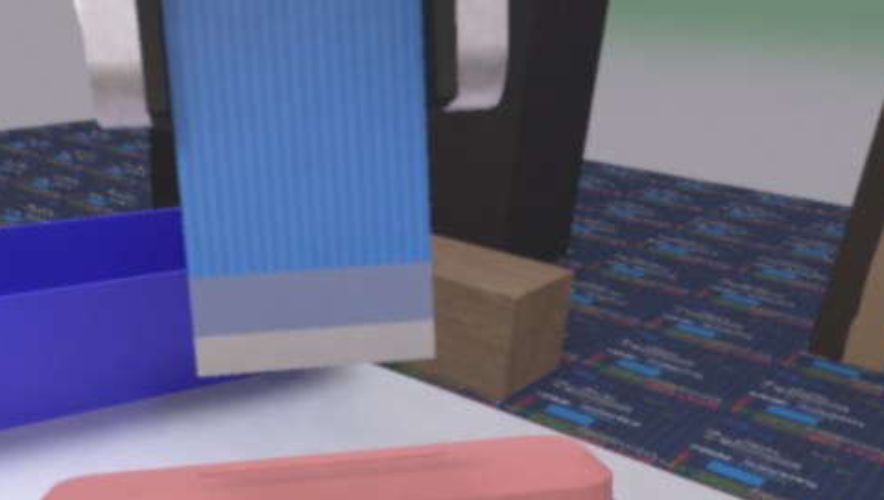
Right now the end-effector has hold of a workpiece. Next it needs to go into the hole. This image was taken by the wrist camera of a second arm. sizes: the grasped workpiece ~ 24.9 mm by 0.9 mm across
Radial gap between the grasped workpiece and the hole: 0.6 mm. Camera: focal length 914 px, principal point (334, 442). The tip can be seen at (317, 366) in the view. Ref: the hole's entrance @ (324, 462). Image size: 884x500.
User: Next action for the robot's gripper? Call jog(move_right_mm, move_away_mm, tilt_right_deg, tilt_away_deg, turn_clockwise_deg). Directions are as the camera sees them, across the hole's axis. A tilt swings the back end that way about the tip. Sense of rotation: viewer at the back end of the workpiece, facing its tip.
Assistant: jog(0.0, 0.0, 0, 0, 0)
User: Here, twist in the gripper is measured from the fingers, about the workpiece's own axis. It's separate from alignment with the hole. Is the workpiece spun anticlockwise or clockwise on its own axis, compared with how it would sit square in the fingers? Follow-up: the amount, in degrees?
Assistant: 0°
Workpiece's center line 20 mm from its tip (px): (304, 168)
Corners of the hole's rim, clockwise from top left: (202, 471), (440, 449), (445, 454), (202, 475)
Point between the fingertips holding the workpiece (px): (301, 116)
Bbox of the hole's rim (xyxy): [202, 449, 445, 475]
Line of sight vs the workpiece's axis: 82°
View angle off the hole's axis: 76°
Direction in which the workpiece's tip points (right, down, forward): [0.06, 0.97, 0.22]
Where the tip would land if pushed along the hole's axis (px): (324, 462)
